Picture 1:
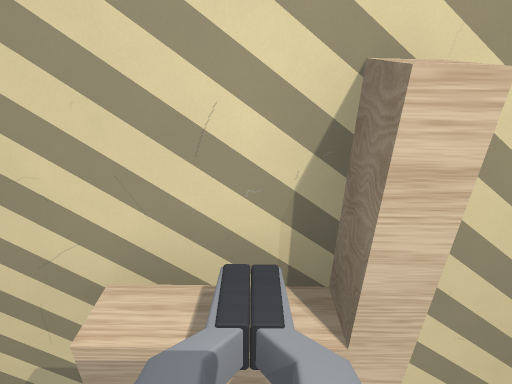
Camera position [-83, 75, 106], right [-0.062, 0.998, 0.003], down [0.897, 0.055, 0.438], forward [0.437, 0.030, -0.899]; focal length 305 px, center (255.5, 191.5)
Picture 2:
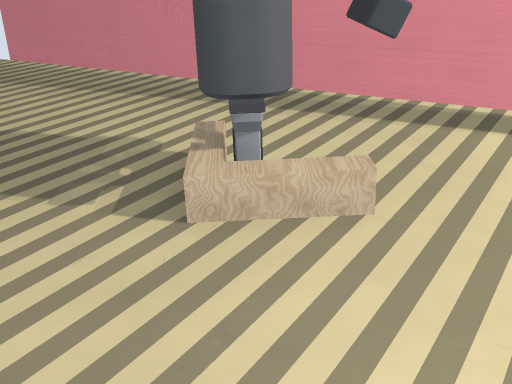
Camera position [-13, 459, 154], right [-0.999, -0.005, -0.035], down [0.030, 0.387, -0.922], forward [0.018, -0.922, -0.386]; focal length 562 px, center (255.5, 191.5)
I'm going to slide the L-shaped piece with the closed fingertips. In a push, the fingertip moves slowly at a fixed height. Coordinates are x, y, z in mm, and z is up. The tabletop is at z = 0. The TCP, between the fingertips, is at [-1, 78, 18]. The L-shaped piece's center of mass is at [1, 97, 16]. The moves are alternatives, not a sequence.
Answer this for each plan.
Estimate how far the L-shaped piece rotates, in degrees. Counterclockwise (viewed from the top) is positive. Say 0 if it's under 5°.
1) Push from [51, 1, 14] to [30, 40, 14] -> 0
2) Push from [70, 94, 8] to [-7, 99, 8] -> 0
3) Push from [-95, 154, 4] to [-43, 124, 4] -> 16
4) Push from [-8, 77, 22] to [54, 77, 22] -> 14
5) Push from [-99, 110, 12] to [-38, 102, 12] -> 0
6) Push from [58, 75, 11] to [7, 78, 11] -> -12
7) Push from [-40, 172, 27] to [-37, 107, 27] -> 20
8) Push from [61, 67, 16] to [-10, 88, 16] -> -11
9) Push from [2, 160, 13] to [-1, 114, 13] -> 0
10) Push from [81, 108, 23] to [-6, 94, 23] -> 0
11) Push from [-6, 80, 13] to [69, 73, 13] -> 13
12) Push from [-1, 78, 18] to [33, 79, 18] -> 8
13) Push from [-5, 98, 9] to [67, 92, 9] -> 0
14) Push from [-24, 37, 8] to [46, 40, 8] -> 24
